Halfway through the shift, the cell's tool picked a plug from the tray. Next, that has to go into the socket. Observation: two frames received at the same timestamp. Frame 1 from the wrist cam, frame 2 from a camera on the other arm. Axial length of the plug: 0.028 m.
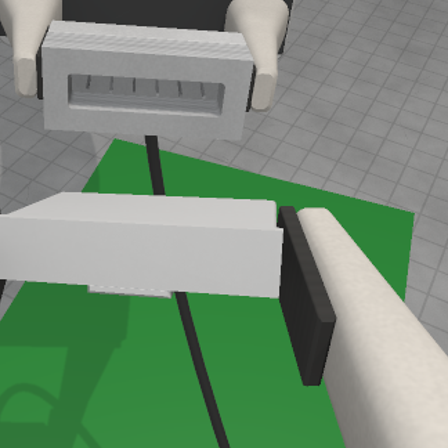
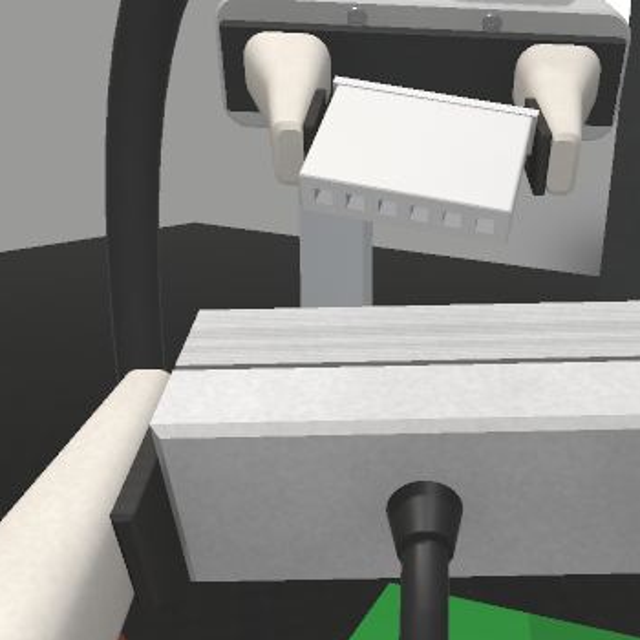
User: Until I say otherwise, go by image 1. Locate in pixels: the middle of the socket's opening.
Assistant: (145, 96)

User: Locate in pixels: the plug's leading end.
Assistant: (164, 219)

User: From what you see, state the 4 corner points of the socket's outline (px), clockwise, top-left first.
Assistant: (67, 73), (225, 83), (220, 117), (67, 108)

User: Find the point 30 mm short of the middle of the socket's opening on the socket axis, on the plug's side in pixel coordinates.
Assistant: (147, 148)

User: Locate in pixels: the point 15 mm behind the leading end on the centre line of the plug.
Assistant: (147, 236)

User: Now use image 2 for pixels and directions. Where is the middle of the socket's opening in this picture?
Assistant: (422, 382)

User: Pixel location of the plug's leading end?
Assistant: (403, 211)

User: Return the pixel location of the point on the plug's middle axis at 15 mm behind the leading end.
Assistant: (420, 157)

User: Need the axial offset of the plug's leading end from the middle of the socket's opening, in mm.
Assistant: 57.7

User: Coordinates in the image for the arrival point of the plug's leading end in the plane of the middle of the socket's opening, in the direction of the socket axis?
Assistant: (399, 383)

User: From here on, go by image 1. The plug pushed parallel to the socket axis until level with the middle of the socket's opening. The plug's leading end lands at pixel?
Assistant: (156, 97)

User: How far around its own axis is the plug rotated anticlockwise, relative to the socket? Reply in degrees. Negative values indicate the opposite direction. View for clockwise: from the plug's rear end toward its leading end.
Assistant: +5

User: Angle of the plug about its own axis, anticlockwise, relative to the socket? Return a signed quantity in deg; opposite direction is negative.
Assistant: +5

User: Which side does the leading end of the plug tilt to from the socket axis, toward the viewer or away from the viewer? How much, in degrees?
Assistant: 23 deg away

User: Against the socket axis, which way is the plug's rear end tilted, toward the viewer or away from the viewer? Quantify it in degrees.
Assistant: 23 deg toward

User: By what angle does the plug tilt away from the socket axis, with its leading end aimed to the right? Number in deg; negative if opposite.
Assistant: +11

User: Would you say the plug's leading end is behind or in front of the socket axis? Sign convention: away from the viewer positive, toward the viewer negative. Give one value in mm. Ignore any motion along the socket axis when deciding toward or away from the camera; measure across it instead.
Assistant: +0.4

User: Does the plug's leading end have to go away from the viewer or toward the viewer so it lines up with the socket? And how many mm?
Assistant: 0.4 mm toward
